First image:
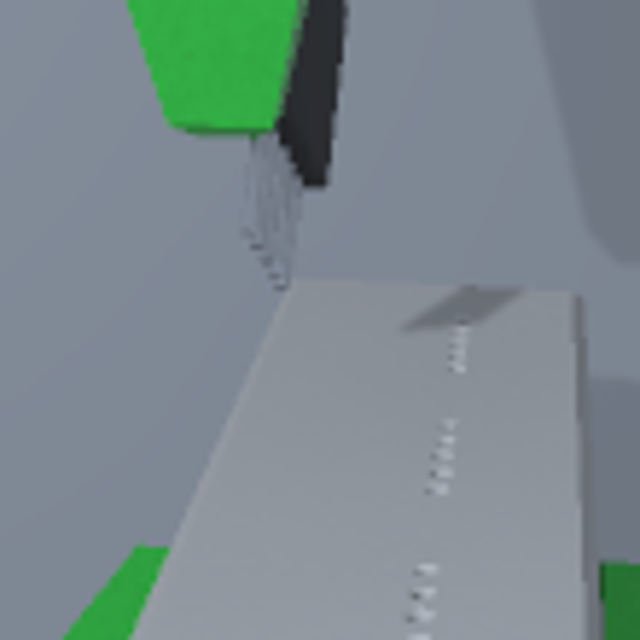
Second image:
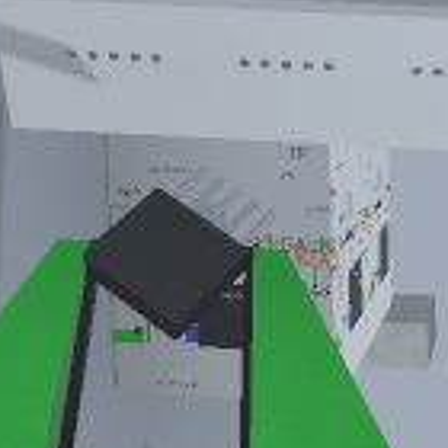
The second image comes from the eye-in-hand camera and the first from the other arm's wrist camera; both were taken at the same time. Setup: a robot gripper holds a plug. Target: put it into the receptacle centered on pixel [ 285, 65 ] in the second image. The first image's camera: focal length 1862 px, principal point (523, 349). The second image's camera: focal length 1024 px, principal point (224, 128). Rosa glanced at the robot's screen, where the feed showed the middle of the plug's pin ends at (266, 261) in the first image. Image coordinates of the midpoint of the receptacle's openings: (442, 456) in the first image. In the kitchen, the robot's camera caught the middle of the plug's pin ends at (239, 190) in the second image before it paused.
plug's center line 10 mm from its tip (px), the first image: (284, 109)
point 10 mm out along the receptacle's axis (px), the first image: (448, 298)
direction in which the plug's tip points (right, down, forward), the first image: [-0.08, 0.96, -0.27]
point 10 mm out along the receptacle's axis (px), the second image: (286, 124)
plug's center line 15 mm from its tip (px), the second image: (160, 266)
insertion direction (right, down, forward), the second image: [0.04, -0.71, 0.70]
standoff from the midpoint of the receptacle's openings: 10.3 mm
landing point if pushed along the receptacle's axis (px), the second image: (242, 130)
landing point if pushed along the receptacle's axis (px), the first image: (265, 418)

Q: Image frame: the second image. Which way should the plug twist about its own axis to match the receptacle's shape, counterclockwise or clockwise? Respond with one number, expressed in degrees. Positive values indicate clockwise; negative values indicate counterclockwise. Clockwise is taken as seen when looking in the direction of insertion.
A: -6

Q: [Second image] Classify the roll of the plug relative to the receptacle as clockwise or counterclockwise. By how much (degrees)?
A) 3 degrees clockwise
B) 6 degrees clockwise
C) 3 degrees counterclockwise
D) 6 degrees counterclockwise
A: B

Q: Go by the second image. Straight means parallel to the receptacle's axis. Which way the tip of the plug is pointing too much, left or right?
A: It points too much to the right.

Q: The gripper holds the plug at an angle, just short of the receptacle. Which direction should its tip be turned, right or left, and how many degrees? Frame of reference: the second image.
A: Left, 35 degrees

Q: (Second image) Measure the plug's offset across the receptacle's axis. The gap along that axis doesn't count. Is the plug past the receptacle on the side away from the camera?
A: Yes

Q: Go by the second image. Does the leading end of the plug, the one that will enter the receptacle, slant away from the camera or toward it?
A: away

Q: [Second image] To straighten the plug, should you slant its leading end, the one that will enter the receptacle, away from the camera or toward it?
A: toward

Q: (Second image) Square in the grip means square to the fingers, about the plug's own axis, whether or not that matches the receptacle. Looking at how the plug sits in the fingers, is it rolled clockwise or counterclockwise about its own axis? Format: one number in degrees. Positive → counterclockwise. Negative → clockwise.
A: -6
